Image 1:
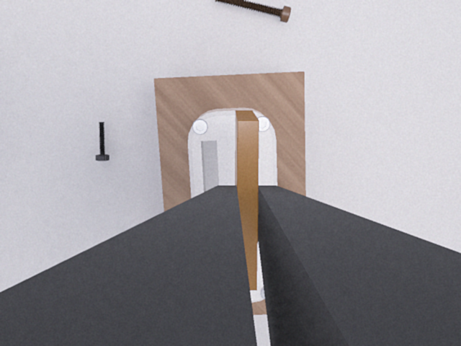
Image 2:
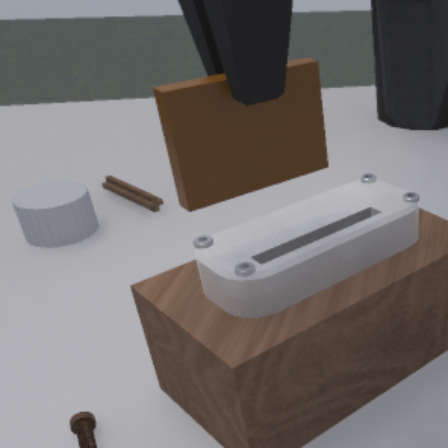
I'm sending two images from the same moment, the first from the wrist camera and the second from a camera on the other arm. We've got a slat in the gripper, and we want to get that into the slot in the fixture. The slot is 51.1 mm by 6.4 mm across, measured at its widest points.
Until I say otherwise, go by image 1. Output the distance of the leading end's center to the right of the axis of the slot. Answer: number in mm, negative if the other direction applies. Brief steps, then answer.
Leading end at (243, 180), slot at (212, 202)
Gap along the axis ≈ 18.1 mm
Pushed straight in, it lands at (241, 170)
Its miss has a component of 29.8 px to the right
Scale that way ≈ 2.46 px/mm
Offset = 29.8 / 2.46 = 12.1 mm
Answer: +12.1
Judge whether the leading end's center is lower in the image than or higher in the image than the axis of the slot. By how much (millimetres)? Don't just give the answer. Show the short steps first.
Leading end at (243, 180), slot at (212, 202)
Gap along the axis ≈ 18.1 mm
Pushed straight in, it lands at (241, 170)
Its miss has a component of 32.3 px toward the top of the picture
Scale that way ≈ 2.4 px/mm
Offset = 32.3 / 2.4 = 13.5 mm
Answer: 13.5 mm higher
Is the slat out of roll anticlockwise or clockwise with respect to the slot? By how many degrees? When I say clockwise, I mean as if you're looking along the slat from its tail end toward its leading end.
3° clockwise
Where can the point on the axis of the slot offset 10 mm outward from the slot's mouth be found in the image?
(211, 209)
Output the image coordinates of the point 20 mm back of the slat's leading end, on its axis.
(245, 194)
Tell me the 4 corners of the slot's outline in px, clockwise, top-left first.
(200, 141), (216, 140), (223, 261), (207, 261)
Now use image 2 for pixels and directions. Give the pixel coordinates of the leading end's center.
(259, 185)
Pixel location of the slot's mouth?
(320, 233)
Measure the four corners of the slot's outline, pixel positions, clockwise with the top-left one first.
(250, 257), (370, 206), (382, 212), (261, 264)
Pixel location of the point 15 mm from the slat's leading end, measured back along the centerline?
(252, 142)
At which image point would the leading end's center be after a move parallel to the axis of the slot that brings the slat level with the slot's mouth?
(266, 233)
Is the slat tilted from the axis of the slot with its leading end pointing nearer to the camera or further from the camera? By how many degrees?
0°
